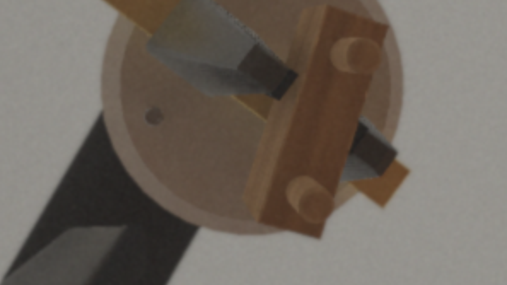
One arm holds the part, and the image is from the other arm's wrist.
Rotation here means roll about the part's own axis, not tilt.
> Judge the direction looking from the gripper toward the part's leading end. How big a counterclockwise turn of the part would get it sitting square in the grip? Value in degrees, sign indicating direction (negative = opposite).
19.6
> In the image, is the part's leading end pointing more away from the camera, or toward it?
toward
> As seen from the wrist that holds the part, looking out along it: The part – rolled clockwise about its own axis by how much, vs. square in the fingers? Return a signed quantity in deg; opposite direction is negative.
19.6
